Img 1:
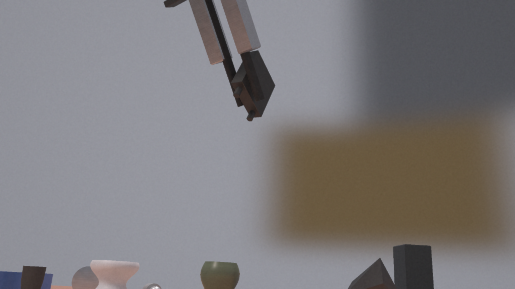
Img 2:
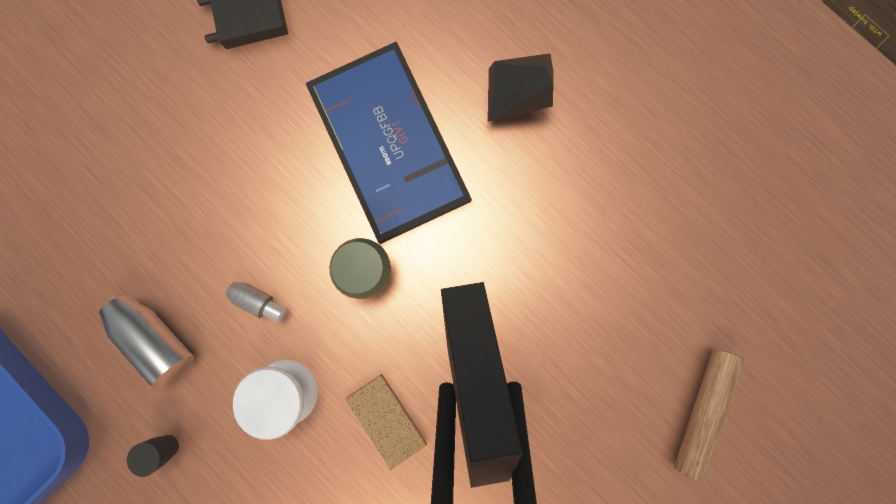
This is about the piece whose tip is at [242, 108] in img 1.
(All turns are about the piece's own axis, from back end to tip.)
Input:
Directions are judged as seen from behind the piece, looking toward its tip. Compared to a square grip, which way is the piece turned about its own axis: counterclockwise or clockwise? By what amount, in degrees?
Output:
Counterclockwise, 9°

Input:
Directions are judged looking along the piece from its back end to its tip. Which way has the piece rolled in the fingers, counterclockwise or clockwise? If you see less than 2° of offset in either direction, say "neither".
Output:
Counterclockwise

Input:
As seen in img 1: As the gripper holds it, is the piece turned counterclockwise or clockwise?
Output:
Clockwise

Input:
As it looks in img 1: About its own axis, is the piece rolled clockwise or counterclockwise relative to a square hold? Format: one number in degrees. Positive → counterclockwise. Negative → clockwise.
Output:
-9
